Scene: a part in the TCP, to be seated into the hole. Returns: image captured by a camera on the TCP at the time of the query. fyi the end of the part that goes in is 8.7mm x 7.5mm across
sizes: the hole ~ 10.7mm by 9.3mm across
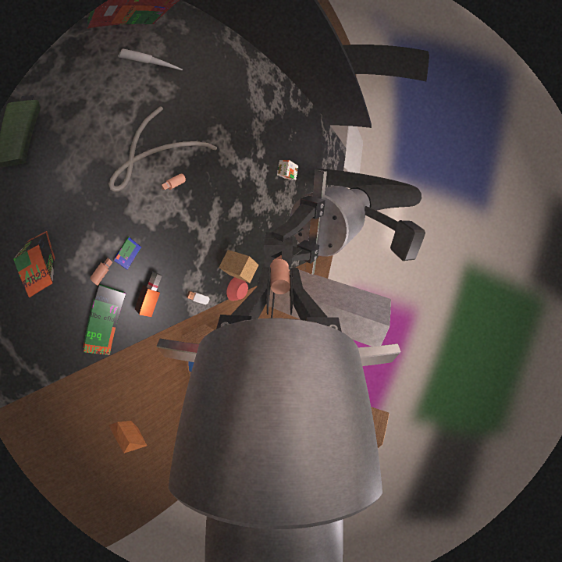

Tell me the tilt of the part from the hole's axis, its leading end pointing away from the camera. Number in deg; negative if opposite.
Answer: 0.9

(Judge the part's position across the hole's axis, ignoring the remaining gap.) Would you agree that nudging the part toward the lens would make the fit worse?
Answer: Yes

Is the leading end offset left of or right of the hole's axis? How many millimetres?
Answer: Right, 1 mm

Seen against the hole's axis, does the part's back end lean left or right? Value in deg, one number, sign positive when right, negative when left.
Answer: 3.2

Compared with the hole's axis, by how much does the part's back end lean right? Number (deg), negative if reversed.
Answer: 3.2

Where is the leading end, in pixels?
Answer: (278, 259)

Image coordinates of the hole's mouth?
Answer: (278, 256)

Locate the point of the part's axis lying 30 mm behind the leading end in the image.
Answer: (280, 284)

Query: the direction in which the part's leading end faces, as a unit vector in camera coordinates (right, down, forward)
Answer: [-0.04, -0.61, 0.79]

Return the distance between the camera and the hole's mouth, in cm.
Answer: 17.1 cm

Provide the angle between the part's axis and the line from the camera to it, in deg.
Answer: 33.3 degrees

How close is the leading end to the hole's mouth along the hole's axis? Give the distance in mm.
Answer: 11 mm

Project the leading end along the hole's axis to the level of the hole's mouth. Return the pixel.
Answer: (279, 252)
